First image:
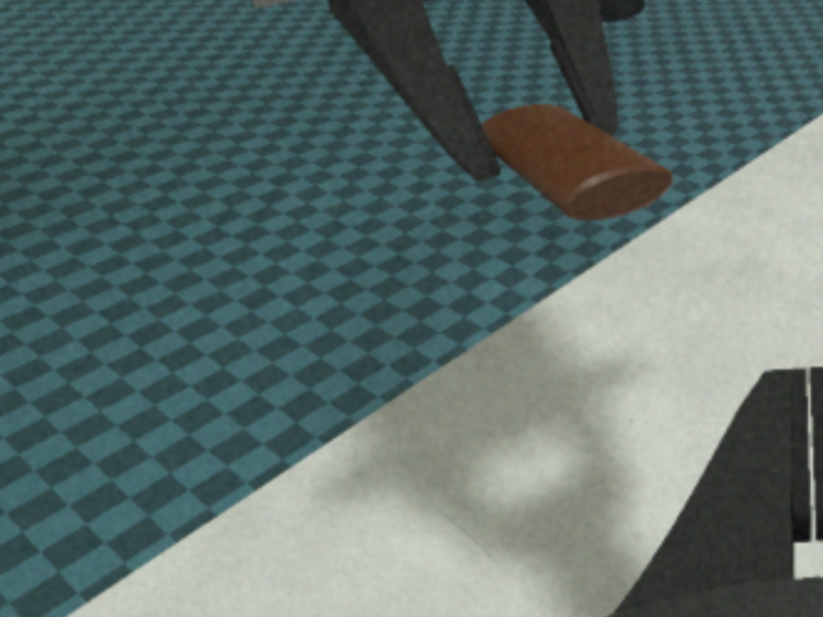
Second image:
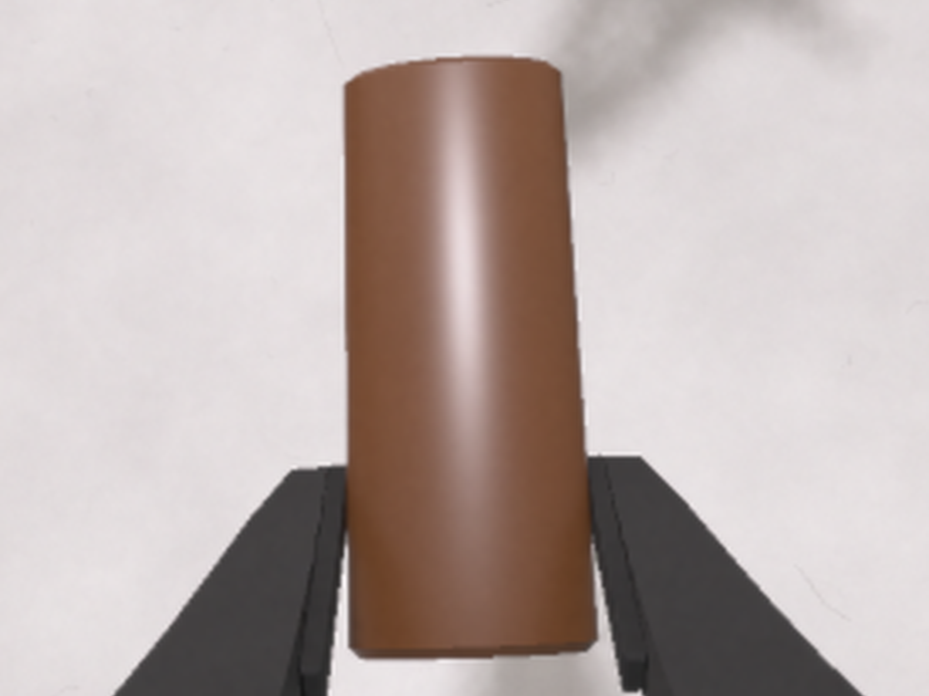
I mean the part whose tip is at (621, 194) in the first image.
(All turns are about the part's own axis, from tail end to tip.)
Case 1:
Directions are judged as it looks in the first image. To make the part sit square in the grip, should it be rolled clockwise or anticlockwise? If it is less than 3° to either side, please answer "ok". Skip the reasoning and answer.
Anticlockwise
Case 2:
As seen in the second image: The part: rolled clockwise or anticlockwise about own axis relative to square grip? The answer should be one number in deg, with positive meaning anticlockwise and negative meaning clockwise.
5
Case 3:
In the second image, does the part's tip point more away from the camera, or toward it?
Away
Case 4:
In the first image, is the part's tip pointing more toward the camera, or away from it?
Toward
